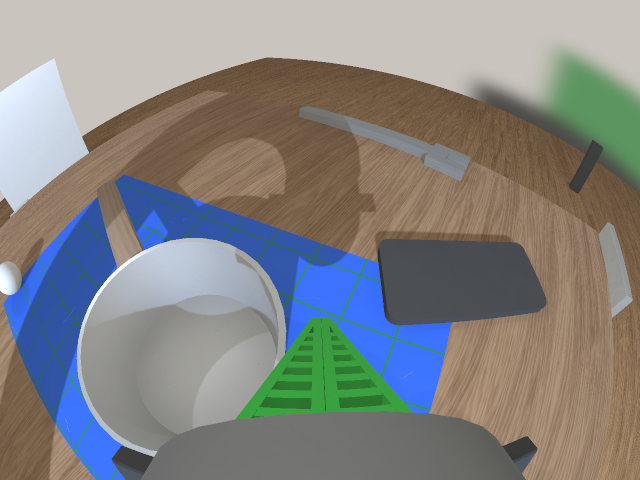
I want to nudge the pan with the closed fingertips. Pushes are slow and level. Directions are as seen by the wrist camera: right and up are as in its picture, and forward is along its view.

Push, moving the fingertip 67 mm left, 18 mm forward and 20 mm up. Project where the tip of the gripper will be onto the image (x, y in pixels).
(205, 275)

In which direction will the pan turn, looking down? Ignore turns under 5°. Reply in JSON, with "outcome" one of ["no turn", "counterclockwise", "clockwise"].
{"outcome": "counterclockwise"}
